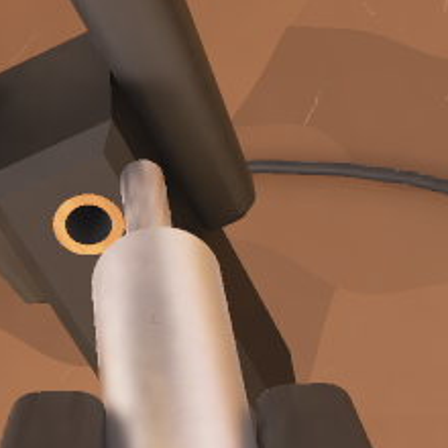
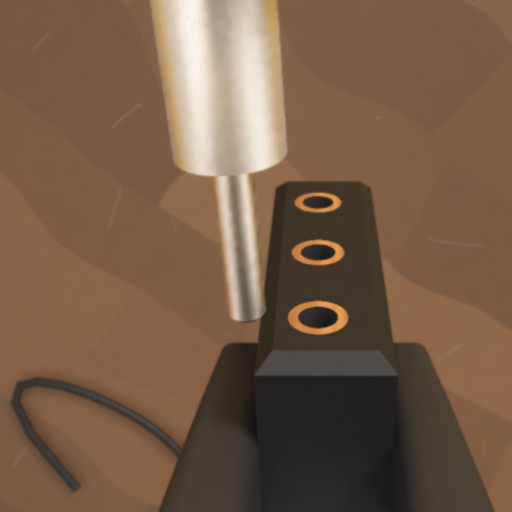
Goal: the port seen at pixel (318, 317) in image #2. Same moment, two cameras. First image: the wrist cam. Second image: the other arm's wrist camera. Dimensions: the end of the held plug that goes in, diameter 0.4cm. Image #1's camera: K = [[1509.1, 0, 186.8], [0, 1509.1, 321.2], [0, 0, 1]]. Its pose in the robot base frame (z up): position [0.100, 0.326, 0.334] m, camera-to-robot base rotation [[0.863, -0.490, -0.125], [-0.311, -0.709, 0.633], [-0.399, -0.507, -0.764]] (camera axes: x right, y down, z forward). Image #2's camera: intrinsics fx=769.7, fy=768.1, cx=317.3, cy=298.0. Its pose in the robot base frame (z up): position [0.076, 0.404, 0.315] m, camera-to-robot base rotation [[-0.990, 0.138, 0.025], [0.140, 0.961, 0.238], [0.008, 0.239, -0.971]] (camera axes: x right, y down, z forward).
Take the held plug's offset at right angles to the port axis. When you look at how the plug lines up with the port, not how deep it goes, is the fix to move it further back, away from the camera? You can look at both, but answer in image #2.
Yes
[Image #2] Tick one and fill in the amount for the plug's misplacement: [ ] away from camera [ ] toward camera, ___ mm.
Toward camera, 3.5 mm
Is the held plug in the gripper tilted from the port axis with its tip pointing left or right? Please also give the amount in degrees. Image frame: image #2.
Right, 2.3°
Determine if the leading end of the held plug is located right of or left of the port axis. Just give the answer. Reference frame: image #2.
Left
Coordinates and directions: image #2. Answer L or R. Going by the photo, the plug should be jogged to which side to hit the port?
R
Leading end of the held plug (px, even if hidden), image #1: [141, 176]
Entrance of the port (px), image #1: [88, 224]
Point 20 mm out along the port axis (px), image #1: [89, 348]
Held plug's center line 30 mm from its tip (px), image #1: [168, 368]
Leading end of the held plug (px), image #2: [247, 315]
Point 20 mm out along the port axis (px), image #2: [318, 147]
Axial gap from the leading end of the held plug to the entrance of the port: 0.28 cm
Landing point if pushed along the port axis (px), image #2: [248, 337]
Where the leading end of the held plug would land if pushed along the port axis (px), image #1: [140, 161]
